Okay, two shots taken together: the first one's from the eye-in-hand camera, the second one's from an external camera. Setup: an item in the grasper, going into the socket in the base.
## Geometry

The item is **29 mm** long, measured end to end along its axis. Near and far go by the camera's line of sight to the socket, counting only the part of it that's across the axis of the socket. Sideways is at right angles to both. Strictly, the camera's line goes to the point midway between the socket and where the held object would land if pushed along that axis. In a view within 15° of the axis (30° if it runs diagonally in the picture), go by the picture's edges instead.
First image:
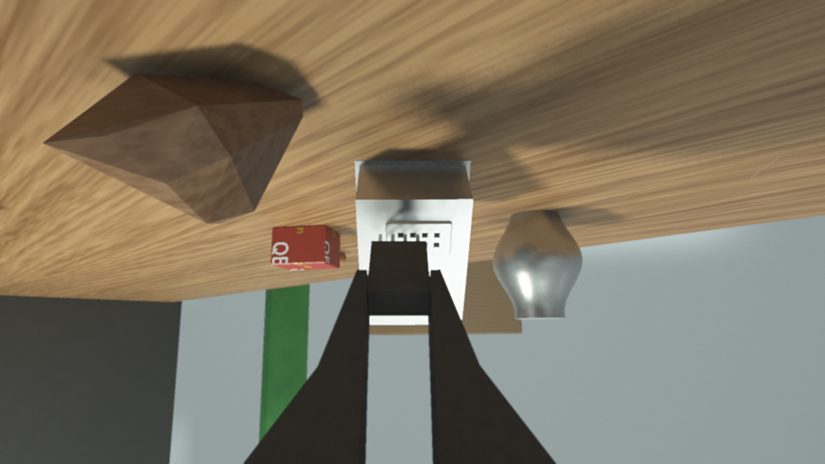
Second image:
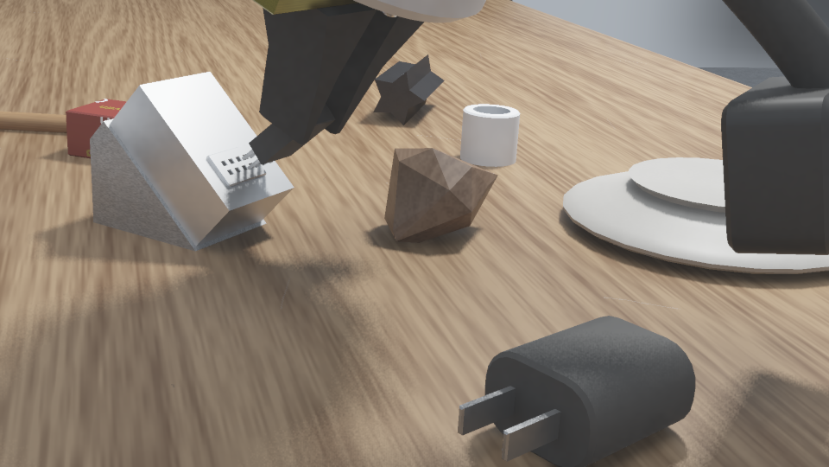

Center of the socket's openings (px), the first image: (418, 240)
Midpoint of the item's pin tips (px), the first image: (399, 240)
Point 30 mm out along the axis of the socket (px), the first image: (422, 313)
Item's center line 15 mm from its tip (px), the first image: (398, 269)
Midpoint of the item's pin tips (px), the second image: (256, 160)
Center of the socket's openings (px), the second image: (238, 164)
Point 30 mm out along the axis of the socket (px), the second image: (291, 106)
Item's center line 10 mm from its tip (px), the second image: (276, 144)
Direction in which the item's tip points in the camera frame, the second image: [-0.69, 0.46, 0.56]
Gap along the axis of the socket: 2 mm
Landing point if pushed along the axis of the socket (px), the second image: (252, 164)
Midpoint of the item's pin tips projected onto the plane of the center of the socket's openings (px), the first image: (399, 235)

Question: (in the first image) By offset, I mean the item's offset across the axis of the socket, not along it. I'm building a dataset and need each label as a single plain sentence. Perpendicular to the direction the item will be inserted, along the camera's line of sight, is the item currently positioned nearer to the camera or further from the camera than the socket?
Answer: It is positioned nearer to the camera.

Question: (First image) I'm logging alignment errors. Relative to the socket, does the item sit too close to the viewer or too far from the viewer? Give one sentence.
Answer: It sits too close to the viewer.

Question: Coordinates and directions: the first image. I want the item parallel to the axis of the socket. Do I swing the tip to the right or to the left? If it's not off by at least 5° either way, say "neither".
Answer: neither

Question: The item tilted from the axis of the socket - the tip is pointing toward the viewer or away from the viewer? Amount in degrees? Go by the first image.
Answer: Away, 6°

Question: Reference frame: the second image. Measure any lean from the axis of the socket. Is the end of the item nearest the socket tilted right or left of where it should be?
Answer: left

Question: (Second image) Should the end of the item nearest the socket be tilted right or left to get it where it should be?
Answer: right
